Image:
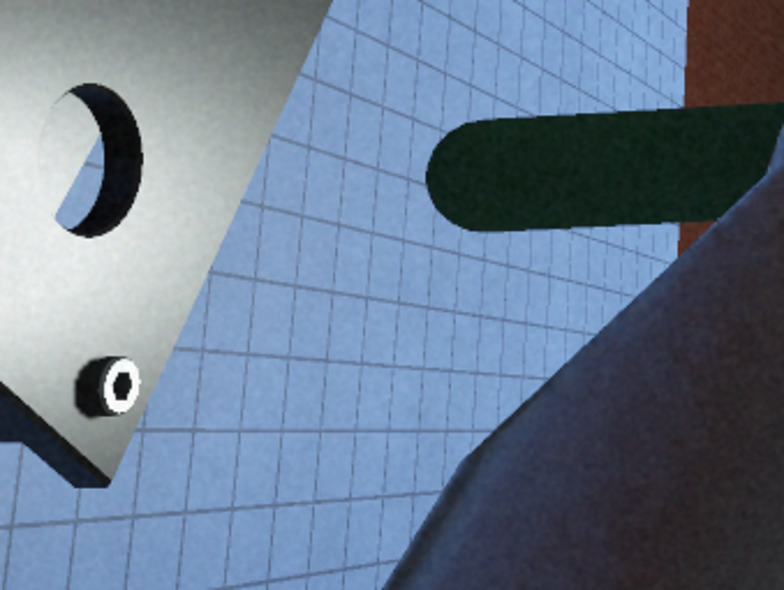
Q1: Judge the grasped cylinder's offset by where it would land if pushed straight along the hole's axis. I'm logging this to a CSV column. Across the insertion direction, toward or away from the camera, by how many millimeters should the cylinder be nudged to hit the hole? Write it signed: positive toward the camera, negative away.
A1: 5
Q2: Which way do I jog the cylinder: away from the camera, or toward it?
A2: toward
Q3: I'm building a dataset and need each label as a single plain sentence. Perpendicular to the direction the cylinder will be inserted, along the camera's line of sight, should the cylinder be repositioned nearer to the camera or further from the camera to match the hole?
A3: It should be repositioned nearer to the camera.
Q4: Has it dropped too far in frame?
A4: Yes
